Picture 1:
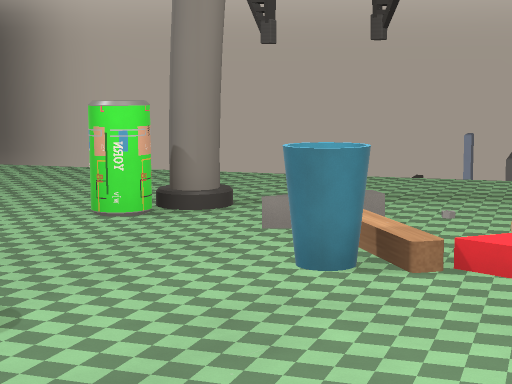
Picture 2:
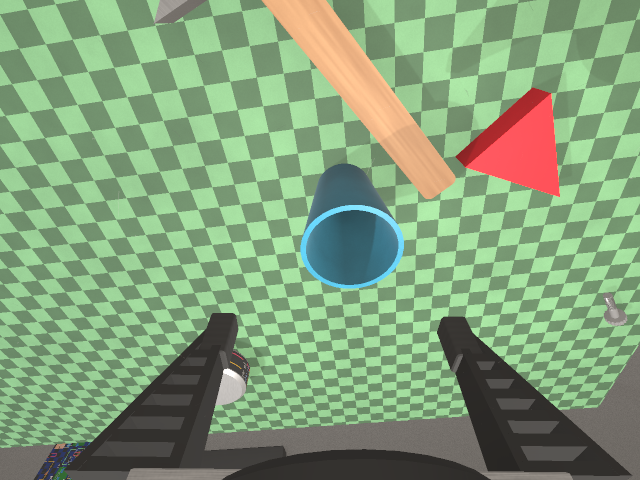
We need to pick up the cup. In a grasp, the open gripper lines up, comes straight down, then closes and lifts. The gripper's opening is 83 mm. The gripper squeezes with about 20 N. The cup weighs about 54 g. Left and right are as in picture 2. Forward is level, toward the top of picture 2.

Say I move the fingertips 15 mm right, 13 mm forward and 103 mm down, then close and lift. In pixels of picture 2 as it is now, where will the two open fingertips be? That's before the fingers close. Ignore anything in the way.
(290, 185) and (417, 188)

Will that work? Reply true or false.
false
